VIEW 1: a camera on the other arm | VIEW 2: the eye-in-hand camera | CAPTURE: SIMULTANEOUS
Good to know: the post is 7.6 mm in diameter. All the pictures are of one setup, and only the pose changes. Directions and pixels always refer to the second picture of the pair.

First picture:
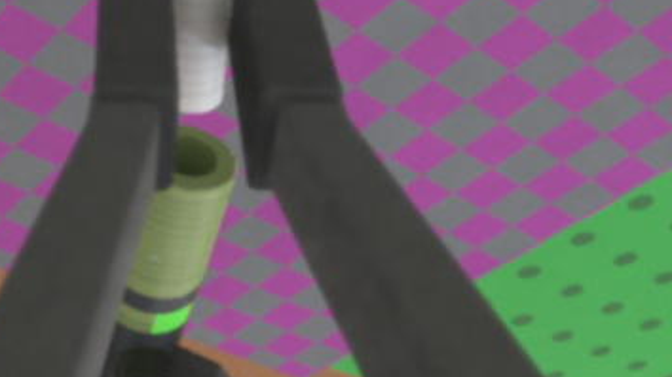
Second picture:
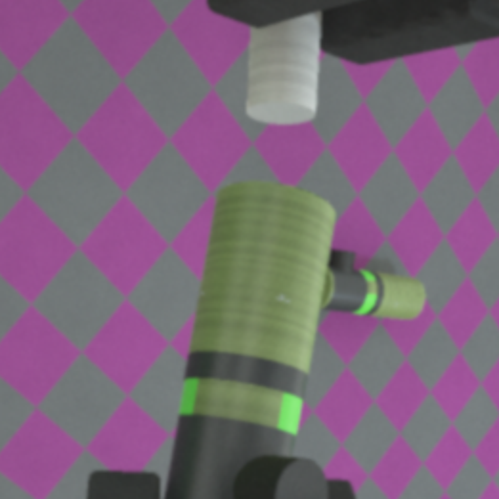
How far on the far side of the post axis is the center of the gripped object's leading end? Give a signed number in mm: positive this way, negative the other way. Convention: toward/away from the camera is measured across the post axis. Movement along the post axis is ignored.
0.0
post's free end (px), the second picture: [280, 113]

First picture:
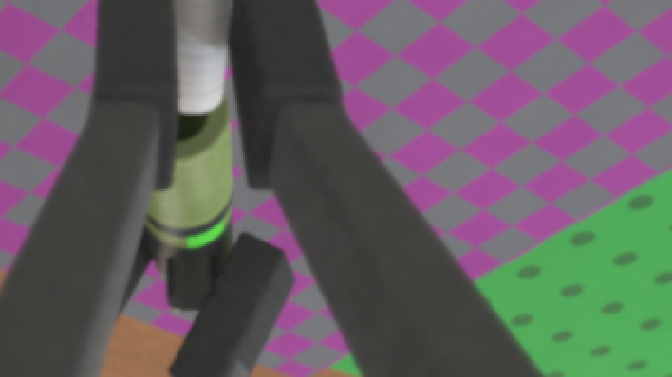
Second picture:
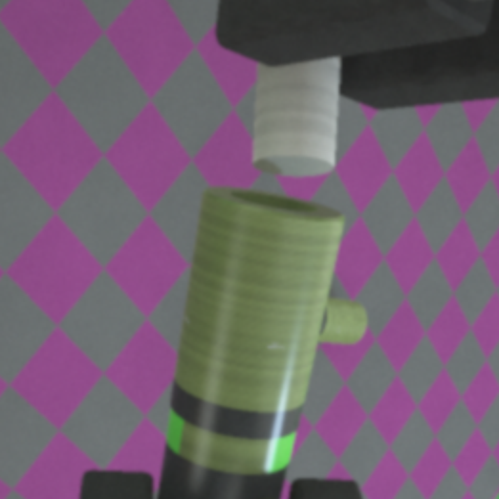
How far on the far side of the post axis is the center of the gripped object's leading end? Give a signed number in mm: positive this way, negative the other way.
-0.9
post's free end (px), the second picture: [293, 166]

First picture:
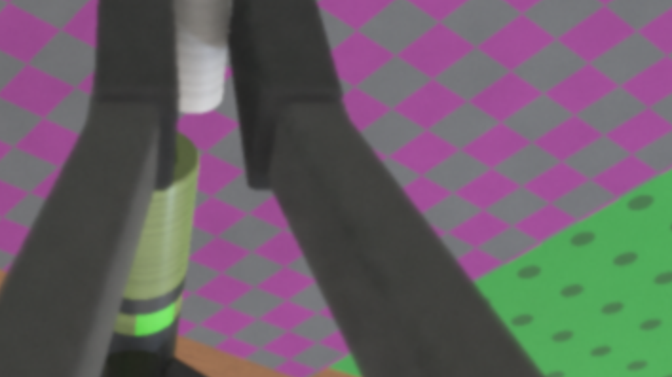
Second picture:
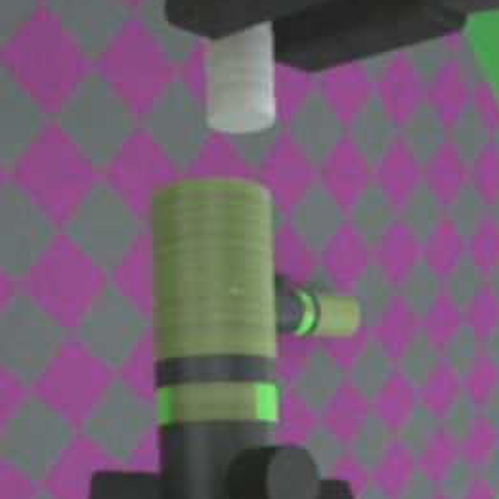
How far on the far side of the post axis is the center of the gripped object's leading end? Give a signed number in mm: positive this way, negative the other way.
-3.5
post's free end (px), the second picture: [241, 121]
